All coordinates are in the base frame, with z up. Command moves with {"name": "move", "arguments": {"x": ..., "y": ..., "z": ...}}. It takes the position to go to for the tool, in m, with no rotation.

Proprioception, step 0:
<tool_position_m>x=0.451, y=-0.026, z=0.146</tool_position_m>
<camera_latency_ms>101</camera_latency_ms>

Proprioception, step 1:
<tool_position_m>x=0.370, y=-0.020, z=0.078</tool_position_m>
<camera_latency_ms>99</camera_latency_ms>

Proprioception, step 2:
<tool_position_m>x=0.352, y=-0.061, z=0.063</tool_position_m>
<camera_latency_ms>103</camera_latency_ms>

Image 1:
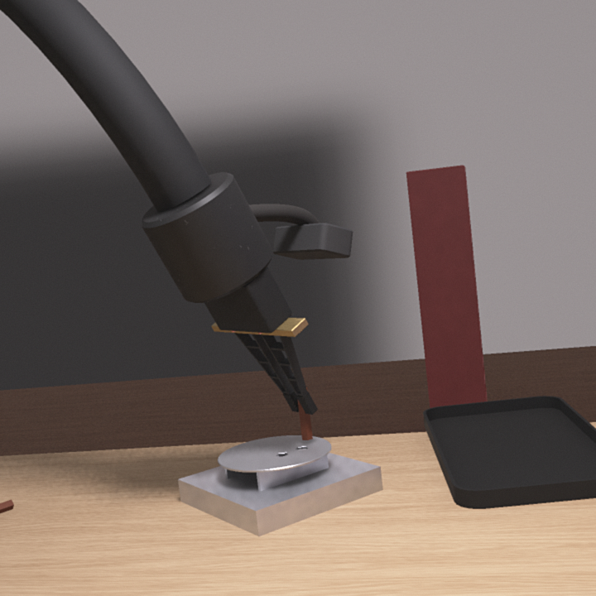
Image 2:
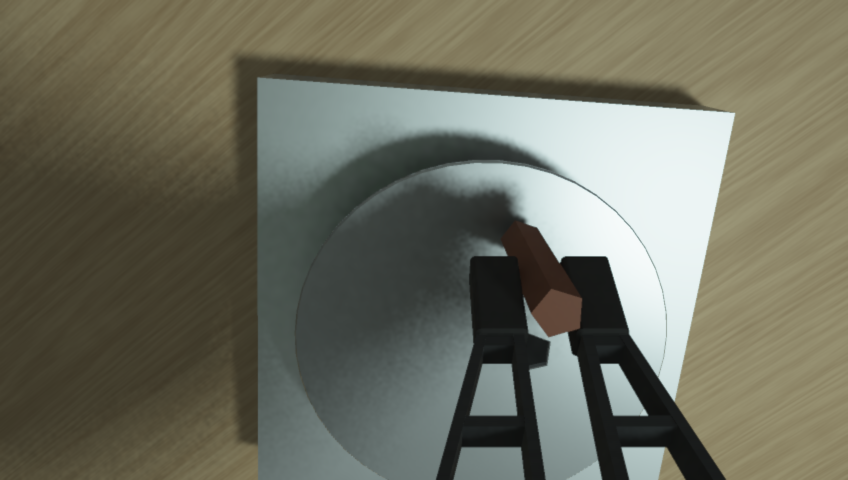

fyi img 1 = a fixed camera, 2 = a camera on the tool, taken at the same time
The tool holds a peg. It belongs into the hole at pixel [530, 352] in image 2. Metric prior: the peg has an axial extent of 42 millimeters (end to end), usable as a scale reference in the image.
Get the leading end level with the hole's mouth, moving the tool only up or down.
{"name": "move", "arguments": {"x": 0.352, "y": -0.061, "z": 0.059}}
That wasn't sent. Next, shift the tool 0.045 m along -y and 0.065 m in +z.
{"name": "move", "arguments": {"x": 0.352, "y": -0.106, "z": 0.128}}
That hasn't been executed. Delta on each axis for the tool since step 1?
x=-0.018, y=-0.041, z=-0.015
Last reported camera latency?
103 ms
